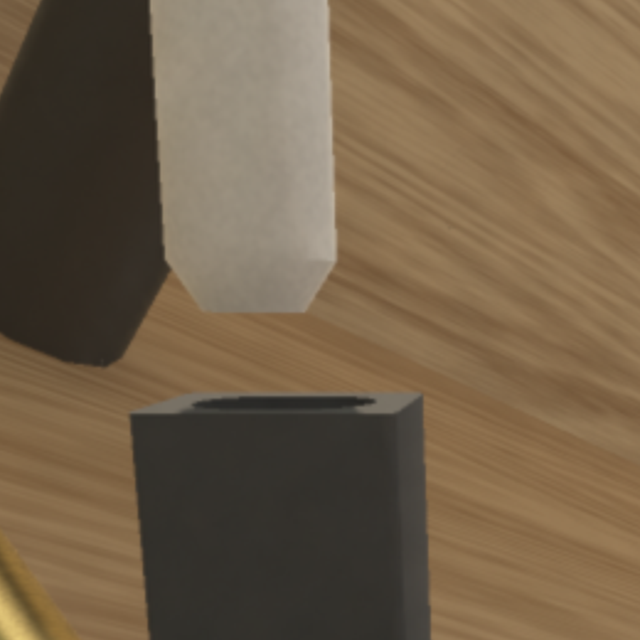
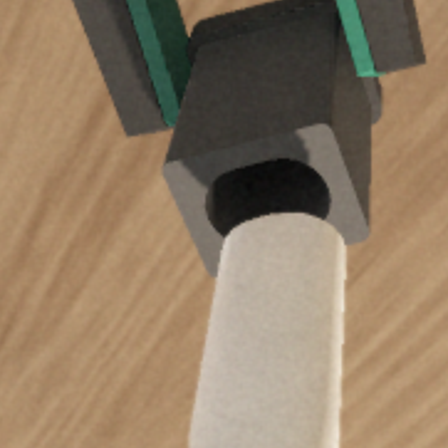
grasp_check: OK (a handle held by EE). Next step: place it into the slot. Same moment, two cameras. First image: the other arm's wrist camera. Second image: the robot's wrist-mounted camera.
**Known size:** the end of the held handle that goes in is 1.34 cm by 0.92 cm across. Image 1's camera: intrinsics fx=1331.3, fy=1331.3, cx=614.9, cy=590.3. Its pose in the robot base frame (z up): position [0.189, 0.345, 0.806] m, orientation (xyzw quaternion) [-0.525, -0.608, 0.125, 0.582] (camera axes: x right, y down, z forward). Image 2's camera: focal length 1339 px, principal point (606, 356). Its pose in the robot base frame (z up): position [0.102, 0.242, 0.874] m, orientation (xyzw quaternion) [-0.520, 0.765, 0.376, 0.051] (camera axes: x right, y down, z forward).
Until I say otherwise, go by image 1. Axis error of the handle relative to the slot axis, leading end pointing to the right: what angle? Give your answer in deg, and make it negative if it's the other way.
-1
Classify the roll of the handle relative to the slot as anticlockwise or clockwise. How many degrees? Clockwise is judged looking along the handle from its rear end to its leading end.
clockwise, 10°
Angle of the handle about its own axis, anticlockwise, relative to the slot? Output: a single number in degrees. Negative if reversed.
-10
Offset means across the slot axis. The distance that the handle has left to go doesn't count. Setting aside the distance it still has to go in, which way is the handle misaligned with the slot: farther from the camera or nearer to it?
Farther
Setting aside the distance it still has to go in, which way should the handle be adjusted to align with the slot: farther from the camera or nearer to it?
Nearer
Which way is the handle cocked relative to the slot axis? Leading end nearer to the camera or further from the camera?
nearer
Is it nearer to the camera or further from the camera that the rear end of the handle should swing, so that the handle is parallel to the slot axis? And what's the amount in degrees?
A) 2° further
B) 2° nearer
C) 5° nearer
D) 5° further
B
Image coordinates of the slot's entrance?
(285, 402)
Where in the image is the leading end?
(253, 312)
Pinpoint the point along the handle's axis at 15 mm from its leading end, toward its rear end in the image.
(244, 113)
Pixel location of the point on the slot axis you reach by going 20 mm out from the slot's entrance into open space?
(269, 139)
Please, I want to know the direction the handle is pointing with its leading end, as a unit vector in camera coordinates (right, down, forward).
[-0.01, 0.98, 0.21]
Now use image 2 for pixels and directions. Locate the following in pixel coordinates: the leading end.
(286, 234)
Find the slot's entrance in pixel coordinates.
(268, 203)
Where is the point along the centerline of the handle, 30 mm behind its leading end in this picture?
(269, 399)
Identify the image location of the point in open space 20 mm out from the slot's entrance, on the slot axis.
(254, 293)
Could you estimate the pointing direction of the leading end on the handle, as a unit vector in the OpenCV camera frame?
[-0.13, -0.59, 0.79]
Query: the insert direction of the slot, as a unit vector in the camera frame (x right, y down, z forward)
[-0.13, -0.56, 0.82]
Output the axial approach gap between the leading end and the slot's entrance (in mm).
7.0 mm
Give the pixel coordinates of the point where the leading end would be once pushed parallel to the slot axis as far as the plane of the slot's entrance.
(290, 205)
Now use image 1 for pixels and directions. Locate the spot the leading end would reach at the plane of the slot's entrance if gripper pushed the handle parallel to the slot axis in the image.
(259, 401)
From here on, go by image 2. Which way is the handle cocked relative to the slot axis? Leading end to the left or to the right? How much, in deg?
left, 1°
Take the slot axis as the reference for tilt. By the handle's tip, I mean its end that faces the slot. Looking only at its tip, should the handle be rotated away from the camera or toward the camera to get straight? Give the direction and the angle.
Away from the camera, 2°
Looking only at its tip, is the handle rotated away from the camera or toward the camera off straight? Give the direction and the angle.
Toward the camera, 2°
